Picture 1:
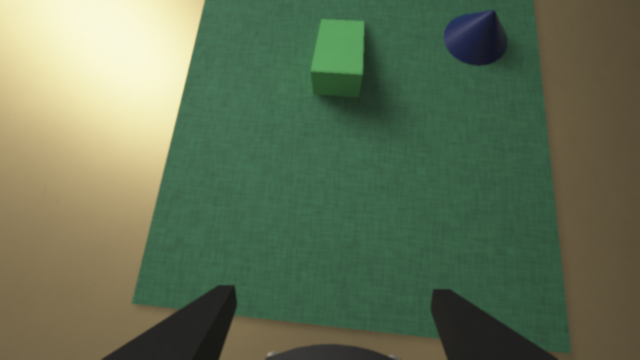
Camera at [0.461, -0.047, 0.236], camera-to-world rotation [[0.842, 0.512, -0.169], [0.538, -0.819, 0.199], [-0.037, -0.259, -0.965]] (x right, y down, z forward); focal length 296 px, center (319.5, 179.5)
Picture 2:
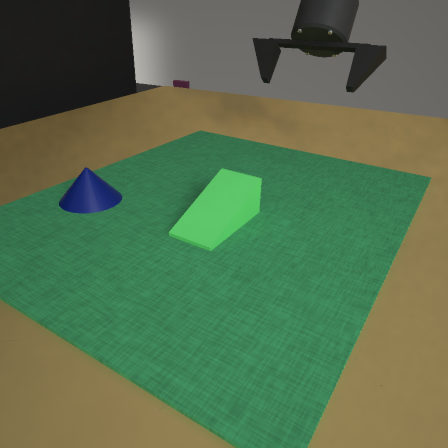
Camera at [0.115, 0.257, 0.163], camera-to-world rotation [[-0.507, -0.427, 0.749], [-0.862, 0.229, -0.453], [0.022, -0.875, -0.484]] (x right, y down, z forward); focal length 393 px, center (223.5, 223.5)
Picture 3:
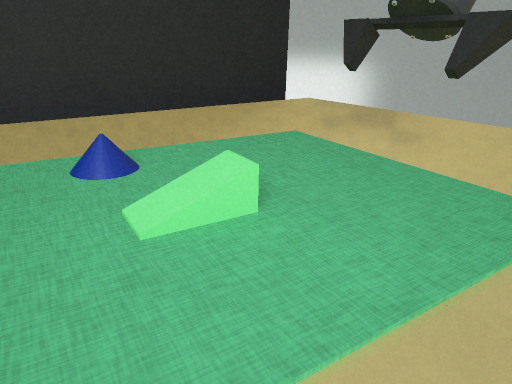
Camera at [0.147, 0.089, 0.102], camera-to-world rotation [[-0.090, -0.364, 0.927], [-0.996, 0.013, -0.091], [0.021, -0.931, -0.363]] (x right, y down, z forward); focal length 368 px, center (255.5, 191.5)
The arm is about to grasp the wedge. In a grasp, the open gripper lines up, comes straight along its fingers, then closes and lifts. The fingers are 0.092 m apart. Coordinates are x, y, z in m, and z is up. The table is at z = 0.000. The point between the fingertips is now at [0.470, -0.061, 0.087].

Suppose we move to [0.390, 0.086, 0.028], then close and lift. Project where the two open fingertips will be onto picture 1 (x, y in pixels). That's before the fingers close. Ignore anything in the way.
[287, 67] and [401, 66]

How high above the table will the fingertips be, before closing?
0.028 m

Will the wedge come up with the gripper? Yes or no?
Yes
